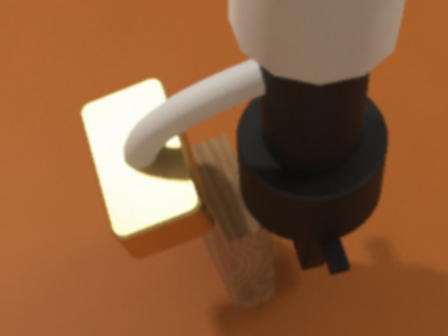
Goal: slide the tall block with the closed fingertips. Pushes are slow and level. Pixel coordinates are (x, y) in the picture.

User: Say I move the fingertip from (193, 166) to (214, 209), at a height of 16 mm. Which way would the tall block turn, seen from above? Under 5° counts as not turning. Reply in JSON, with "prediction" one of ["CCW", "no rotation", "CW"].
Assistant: {"prediction": "no rotation"}
